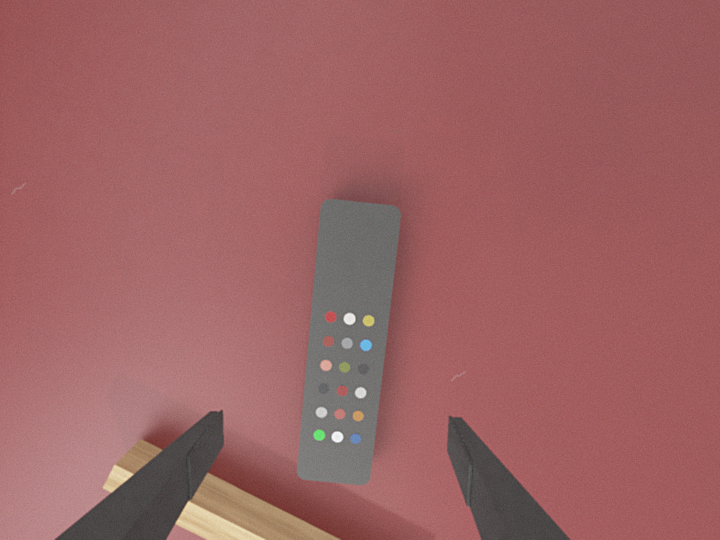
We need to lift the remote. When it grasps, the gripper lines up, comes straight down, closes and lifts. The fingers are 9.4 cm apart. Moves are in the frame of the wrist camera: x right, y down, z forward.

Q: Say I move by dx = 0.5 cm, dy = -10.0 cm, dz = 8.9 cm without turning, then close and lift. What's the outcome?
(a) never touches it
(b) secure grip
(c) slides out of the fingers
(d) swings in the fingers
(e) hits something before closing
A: b

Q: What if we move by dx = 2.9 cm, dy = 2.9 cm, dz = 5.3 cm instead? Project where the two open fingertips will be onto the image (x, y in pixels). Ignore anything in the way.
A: [307, 442] and [479, 446]

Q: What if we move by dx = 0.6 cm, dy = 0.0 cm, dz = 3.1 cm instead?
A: [255, 403] and [445, 408]
